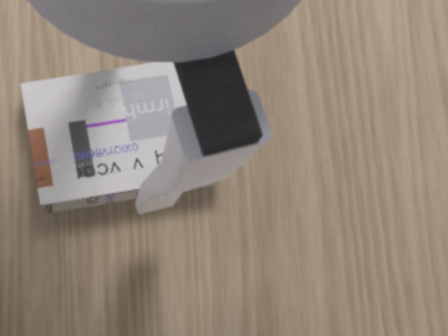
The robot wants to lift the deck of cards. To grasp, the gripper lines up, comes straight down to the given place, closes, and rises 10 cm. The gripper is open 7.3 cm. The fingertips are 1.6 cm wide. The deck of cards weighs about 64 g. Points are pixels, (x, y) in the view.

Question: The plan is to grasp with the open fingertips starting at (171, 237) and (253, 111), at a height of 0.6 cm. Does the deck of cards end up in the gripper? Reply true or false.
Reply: false
